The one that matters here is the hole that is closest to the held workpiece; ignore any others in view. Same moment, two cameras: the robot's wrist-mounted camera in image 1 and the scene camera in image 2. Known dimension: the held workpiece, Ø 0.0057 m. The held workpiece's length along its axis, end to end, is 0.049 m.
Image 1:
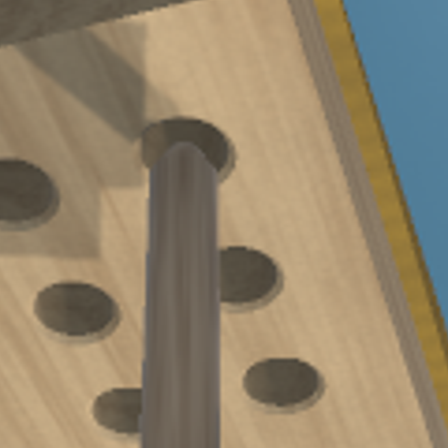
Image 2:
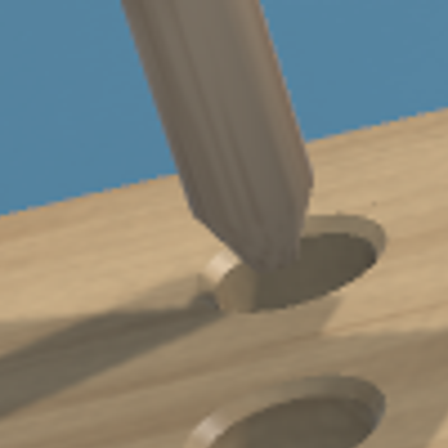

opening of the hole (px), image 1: (184, 156)
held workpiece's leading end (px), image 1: (184, 150)
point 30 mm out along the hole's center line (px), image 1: (177, 440)
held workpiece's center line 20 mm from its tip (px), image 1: (181, 329)
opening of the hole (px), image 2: (291, 262)
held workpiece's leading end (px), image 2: (274, 261)
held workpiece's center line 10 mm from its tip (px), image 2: (208, 55)
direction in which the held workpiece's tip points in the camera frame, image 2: [0.21, 0.79, 0.57]
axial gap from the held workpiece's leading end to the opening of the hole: 0 mm
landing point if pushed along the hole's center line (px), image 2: (275, 264)
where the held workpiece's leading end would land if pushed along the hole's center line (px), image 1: (184, 149)
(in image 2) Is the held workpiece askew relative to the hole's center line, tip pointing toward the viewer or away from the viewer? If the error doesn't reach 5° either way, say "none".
none
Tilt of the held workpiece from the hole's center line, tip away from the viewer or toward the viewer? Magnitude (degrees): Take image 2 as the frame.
0°
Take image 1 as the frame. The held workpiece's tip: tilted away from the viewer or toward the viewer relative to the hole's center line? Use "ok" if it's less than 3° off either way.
ok
